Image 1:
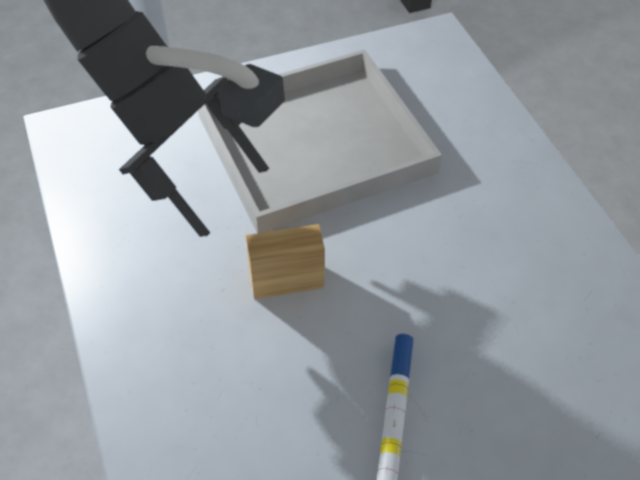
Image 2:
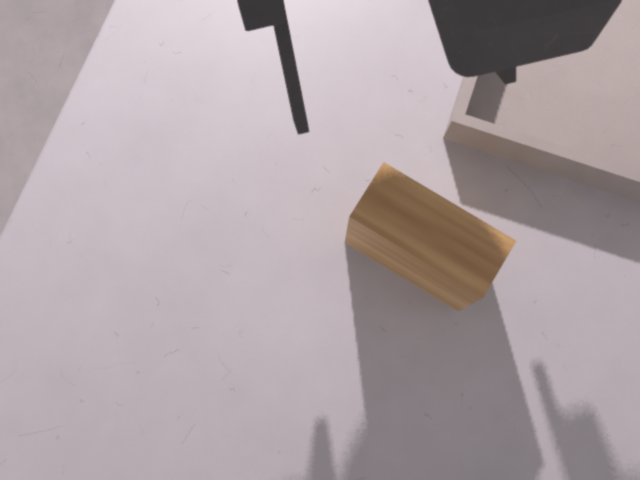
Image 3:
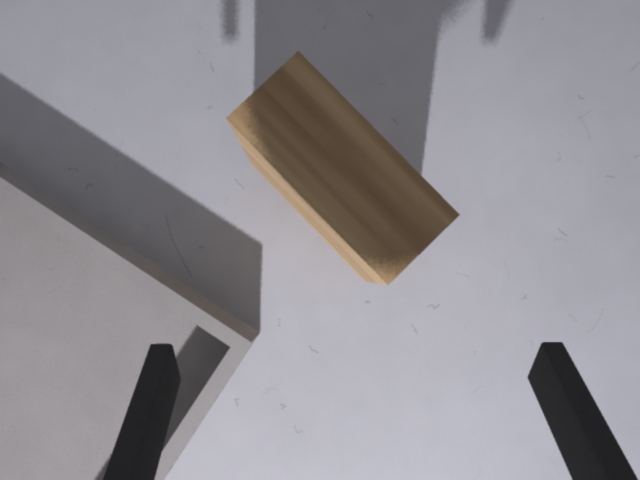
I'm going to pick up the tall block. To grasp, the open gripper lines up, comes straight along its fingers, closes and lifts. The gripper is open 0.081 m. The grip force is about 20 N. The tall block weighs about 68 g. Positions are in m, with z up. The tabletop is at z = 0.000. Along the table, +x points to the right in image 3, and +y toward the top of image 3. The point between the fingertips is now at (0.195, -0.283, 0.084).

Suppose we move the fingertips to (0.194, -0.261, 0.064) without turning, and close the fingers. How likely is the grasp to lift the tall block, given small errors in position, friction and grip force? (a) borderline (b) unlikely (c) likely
b

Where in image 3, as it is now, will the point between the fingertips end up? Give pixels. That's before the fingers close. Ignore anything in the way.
(343, 265)

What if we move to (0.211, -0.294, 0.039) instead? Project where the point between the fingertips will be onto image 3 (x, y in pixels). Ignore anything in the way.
(394, 370)

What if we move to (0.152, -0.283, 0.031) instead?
(215, 332)

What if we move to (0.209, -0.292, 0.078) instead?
(410, 393)

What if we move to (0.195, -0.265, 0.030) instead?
(341, 278)
